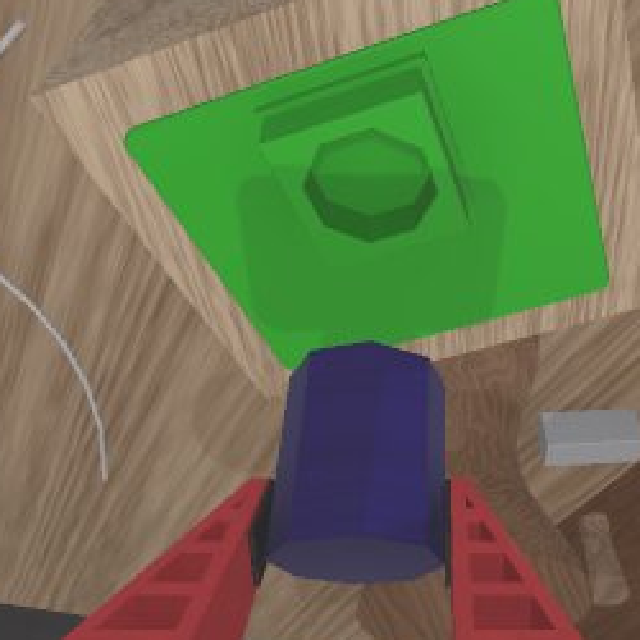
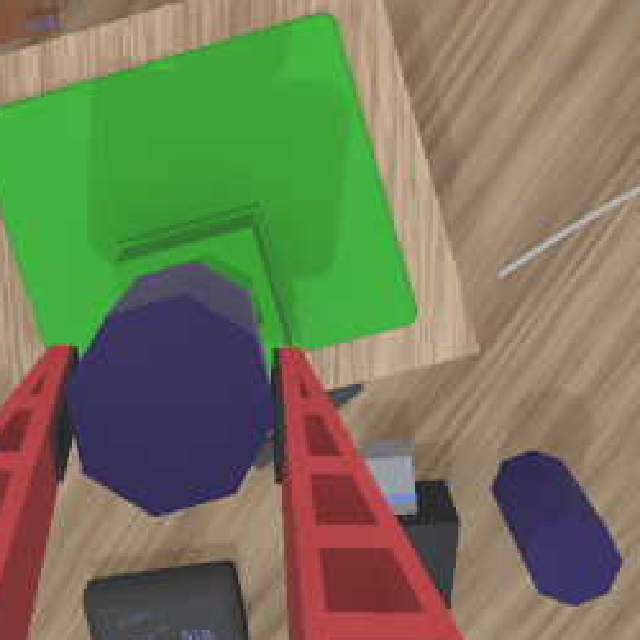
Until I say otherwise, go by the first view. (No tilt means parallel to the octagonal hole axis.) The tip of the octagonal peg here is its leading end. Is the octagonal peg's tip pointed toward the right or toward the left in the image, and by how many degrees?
Toward the right, 3°

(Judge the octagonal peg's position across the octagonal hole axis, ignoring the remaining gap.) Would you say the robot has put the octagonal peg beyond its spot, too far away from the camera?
Yes

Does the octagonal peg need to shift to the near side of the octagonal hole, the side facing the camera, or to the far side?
near

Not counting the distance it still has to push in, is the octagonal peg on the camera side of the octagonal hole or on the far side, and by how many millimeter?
On the far side, 17 mm.

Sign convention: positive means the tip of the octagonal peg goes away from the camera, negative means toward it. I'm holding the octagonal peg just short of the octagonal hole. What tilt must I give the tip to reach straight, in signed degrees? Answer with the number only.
12

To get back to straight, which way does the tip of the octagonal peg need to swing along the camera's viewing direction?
Away from the camera
